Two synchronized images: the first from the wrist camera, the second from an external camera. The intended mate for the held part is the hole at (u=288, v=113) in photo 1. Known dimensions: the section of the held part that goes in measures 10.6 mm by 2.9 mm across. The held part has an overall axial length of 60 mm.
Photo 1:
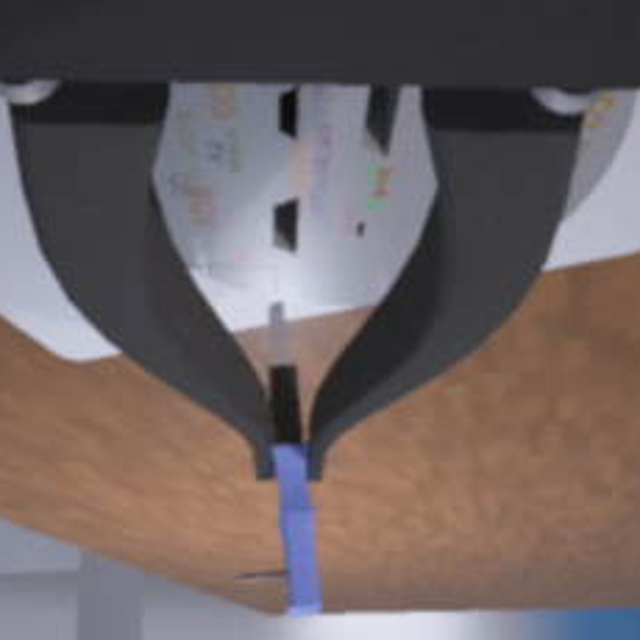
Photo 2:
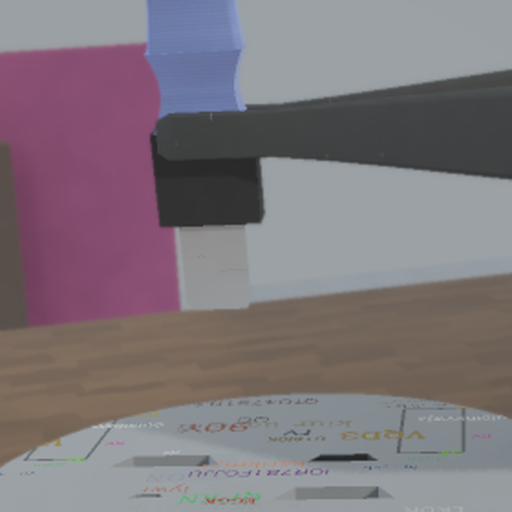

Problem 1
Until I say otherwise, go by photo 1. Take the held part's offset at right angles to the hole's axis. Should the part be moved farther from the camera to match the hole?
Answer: No
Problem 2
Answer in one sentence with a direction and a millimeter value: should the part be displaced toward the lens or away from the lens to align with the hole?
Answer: It should be displaced 19 mm toward the lens.
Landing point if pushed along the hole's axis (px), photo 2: [231, 456]
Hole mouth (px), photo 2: [343, 457]
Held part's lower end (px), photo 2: [220, 306]
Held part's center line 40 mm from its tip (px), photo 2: [197, 63]
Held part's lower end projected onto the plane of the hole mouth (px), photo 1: [279, 191]
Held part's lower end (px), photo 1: [275, 314]
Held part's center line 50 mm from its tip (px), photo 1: [299, 561]
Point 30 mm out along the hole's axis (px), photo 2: [334, 280]
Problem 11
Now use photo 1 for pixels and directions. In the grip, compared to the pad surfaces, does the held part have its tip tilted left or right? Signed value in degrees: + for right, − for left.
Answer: -7
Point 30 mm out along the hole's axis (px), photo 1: [283, 275]
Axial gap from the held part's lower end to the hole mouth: 26 mm
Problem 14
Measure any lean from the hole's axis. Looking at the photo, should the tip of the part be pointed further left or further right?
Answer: It should be pointed further right.
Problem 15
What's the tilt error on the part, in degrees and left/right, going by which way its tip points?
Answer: 7° left
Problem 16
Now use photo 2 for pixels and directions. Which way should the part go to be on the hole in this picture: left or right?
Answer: right
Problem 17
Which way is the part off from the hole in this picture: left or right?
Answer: left
